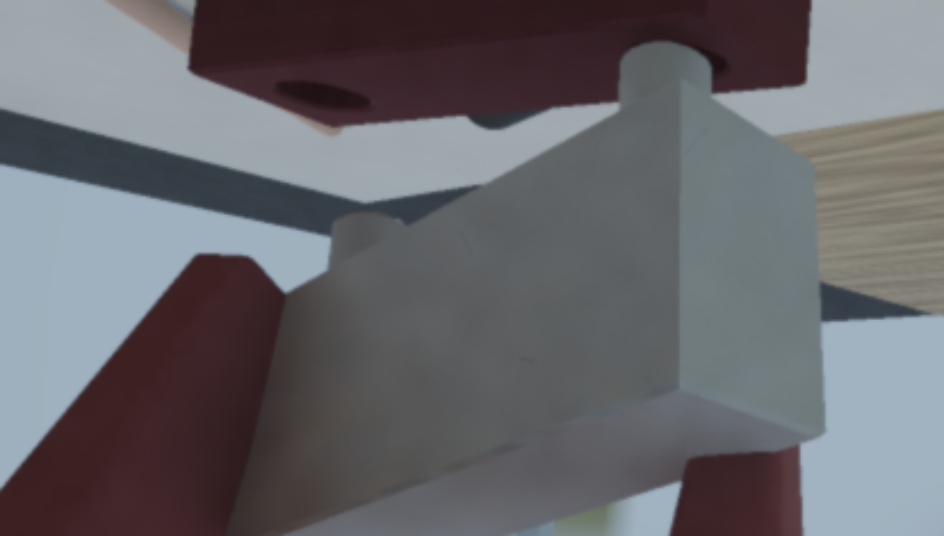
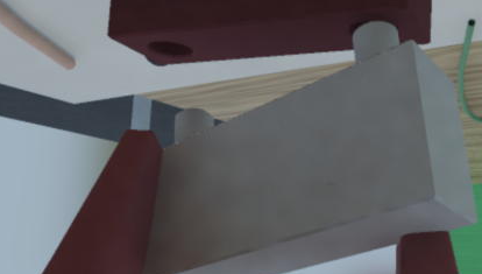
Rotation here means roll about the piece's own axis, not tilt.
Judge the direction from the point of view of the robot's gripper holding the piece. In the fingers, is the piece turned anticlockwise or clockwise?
anticlockwise
